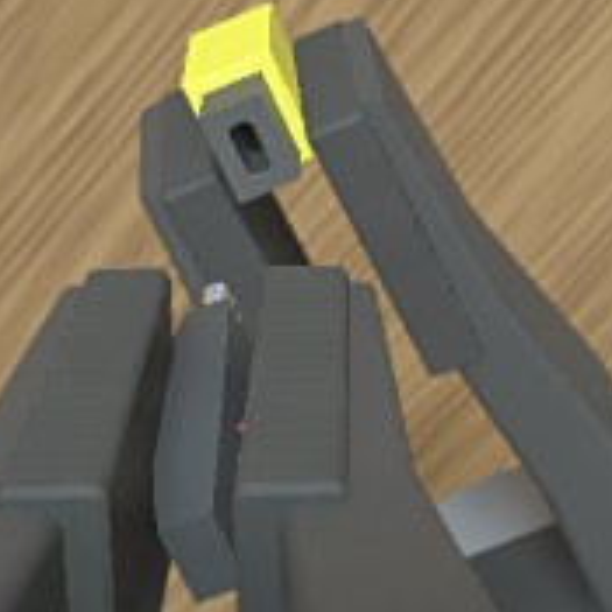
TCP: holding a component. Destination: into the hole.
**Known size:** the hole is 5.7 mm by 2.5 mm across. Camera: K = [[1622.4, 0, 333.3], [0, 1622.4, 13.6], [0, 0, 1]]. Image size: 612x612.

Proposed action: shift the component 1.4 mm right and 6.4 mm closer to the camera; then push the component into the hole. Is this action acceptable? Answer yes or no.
Yes. It's already straight, so go ahead.
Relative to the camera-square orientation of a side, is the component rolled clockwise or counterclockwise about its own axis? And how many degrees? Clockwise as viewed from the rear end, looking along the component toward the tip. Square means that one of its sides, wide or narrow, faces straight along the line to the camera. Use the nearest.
Counterclockwise, 28°
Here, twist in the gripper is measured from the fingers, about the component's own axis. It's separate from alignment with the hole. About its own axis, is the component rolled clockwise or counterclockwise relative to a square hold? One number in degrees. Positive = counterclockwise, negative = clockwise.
21
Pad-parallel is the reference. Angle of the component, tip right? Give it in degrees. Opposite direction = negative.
-2
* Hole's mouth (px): (249, 149)
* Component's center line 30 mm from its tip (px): (208, 504)
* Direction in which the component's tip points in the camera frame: [-0.02, -0.31, 0.95]
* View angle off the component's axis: 28°
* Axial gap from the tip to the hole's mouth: 19.9 mm
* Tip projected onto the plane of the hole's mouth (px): (231, 207)
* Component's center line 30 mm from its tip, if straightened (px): (210, 501)
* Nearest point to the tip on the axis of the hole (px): (245, 236)
